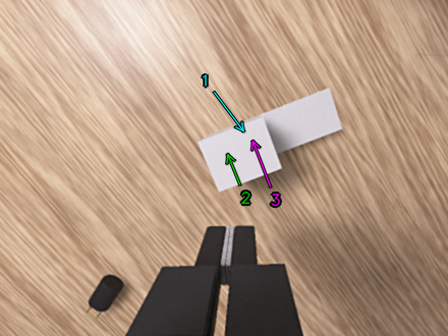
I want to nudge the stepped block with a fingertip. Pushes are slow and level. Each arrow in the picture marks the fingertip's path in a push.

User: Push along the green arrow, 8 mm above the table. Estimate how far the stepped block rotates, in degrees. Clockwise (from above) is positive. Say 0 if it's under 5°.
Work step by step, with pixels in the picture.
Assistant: The push goes from [240, 184] to [227, 154].
In the picture, it goes mostly up.
The center of mass is at [252, 143].
The push's line passes left of the center of mass.
Pushing up, left of the center of mass, turns it clockwise.
Answer: 22
